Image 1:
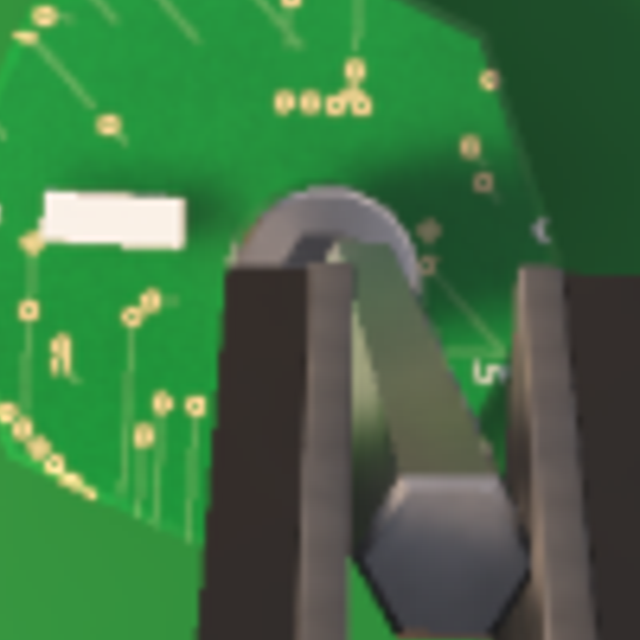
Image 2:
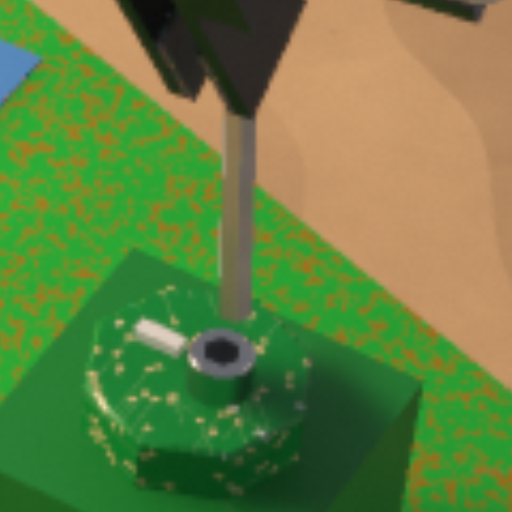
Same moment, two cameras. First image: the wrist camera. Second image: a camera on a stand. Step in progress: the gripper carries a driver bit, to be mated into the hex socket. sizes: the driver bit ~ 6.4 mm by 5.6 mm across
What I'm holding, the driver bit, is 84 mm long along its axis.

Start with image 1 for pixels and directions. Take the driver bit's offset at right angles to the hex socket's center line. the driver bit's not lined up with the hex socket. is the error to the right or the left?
to the right
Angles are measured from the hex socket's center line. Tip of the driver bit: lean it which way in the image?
Left
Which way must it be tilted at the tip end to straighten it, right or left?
left
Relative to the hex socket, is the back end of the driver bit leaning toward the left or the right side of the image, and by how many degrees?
Toward the left side, 3 degrees
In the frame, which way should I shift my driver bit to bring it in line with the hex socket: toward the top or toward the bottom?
bottom
